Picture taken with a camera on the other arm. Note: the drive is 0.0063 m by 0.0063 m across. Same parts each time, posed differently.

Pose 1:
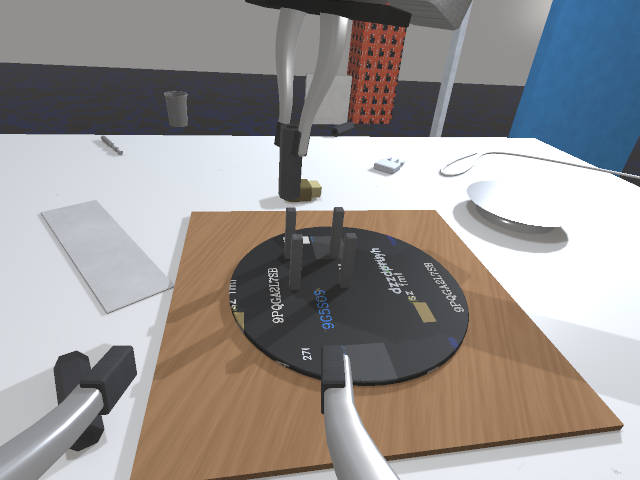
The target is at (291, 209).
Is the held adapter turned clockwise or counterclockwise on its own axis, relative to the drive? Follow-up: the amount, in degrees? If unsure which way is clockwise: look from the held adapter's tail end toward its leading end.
counterclockwise, 6.3°
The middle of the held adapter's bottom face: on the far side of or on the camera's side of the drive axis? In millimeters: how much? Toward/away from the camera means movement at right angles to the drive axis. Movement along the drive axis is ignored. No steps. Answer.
camera's side, 0.1 mm
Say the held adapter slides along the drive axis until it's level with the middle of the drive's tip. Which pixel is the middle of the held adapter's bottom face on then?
(288, 208)

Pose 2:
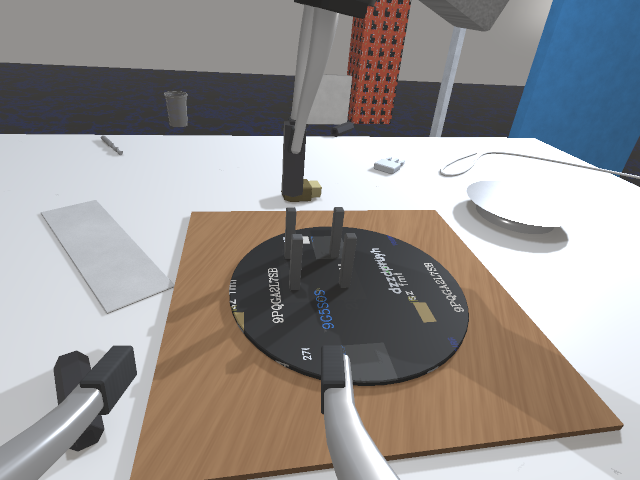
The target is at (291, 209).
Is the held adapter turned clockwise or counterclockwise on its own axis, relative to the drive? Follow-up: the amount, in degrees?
0.0°
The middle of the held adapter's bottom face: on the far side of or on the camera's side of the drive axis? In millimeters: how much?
0.0 mm
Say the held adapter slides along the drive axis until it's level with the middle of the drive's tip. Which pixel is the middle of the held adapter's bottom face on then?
(291, 209)

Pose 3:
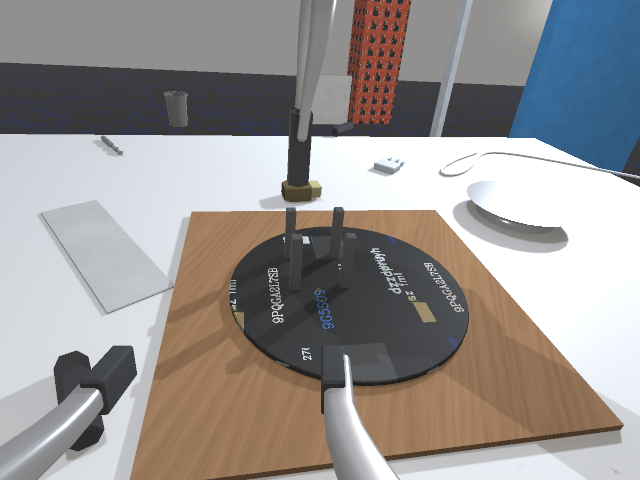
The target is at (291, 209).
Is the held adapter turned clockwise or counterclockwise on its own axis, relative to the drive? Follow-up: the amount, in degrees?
counterclockwise, 0.3°
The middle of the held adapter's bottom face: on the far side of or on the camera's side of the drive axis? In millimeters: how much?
camera's side, 1.0 mm
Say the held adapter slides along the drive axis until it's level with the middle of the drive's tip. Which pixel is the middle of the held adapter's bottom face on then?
(296, 209)

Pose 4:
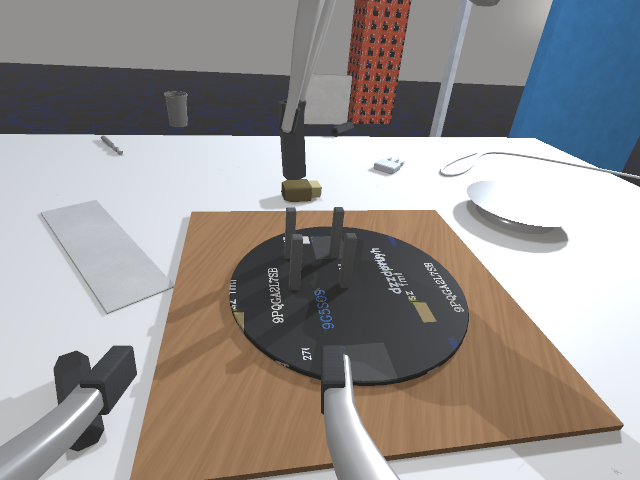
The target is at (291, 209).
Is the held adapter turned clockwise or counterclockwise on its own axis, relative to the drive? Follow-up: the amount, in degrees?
counterclockwise, 12.6°
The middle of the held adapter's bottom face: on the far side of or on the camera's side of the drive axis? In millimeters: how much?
camera's side, 4.4 mm
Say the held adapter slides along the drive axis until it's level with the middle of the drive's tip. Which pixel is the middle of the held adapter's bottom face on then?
(292, 212)

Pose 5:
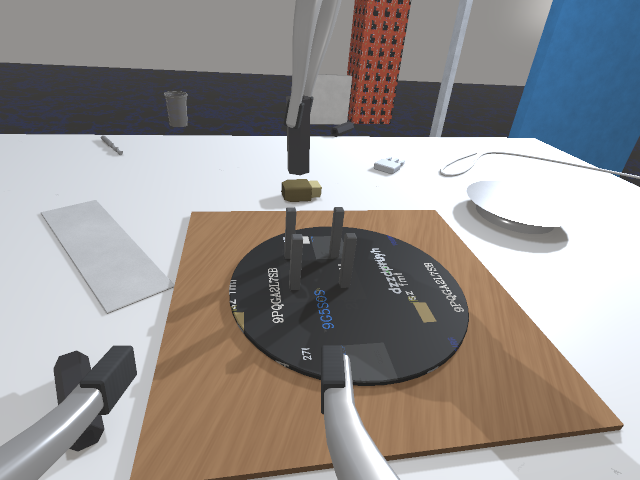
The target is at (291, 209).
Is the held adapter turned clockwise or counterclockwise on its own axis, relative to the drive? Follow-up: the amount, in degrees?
counterclockwise, 2.5°
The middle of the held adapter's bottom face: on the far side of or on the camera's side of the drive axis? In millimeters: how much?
far side, 0.5 mm
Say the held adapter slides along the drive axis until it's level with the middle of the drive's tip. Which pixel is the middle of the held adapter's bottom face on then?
(296, 208)

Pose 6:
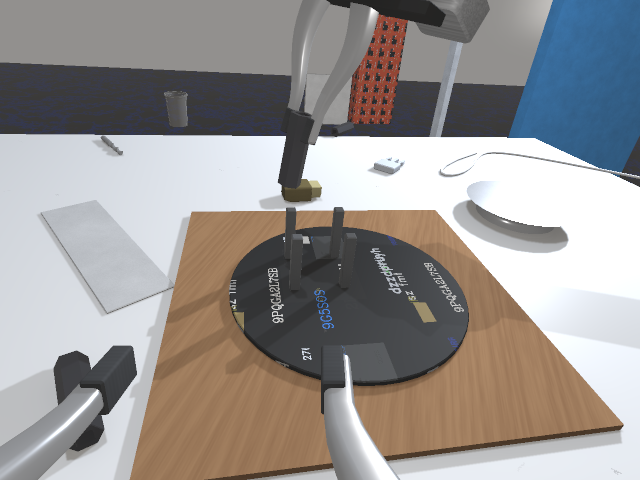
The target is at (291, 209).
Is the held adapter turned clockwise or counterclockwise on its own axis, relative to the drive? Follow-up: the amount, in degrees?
counterclockwise, 32.1°
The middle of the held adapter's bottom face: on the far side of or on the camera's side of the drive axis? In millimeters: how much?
camera's side, 0.7 mm
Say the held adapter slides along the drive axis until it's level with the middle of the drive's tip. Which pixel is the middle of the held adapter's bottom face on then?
(287, 209)

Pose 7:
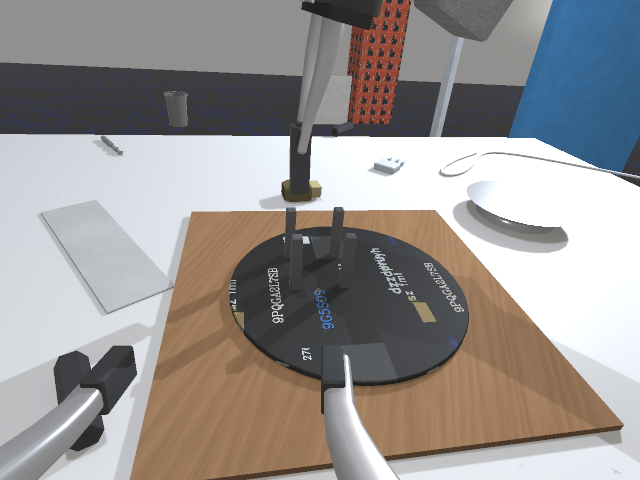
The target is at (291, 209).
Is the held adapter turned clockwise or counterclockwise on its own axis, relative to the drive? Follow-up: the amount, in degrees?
clockwise, 0.2°
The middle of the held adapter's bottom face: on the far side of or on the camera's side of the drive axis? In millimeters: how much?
far side, 11.4 mm
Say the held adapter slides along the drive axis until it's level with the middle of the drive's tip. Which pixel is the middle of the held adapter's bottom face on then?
(298, 201)

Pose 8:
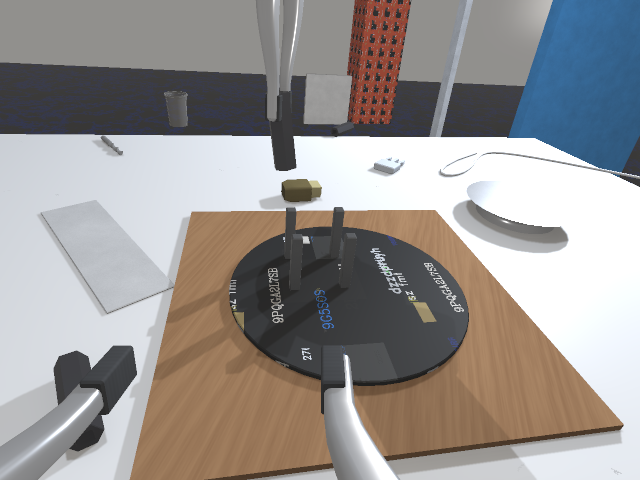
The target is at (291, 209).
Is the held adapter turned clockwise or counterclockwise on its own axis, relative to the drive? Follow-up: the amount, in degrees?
counterclockwise, 3.6°
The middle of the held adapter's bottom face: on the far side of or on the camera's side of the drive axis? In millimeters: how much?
camera's side, 0.1 mm
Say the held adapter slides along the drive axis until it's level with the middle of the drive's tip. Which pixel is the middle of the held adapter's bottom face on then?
(284, 208)
